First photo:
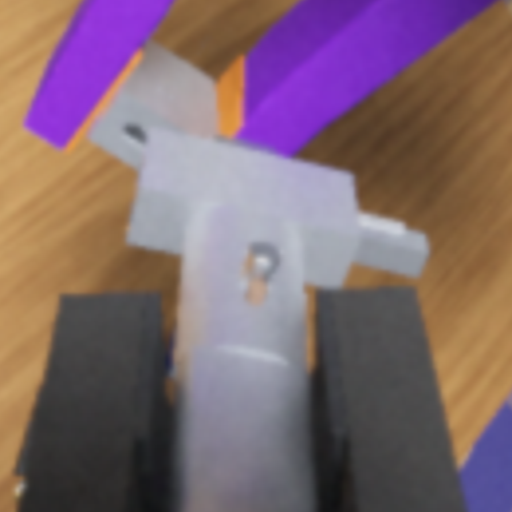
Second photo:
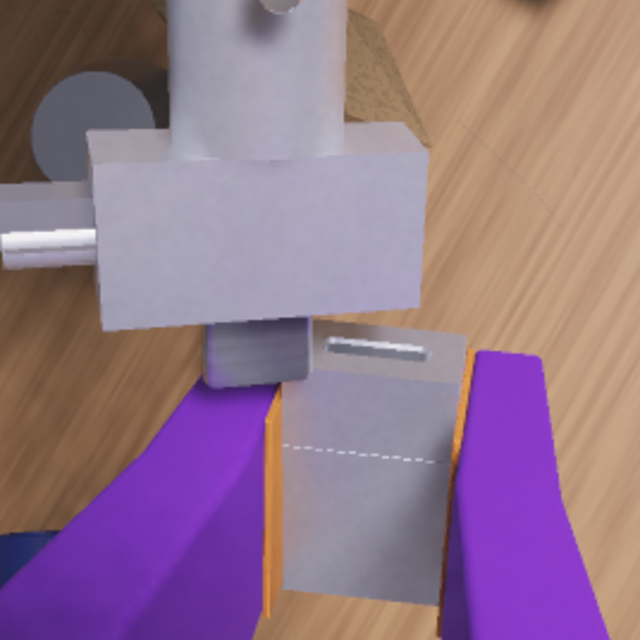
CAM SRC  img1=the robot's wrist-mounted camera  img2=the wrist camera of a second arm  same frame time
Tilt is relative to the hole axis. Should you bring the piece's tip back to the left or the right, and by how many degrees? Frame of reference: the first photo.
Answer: The left, 3.6°

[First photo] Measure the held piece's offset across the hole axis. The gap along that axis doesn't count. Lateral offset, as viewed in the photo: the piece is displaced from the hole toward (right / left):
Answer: Right

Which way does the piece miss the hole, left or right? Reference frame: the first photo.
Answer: right

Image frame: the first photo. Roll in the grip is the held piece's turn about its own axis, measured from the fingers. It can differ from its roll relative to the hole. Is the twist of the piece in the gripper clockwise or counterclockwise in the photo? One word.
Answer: clockwise

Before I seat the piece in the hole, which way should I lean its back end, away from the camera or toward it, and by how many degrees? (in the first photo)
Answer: Toward the camera, by 5.2 degrees.

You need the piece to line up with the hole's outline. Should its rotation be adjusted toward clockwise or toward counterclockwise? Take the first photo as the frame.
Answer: It should be adjusted toward clockwise.

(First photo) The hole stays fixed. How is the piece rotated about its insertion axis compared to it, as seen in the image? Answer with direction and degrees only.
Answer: counterclockwise 22.3 degrees
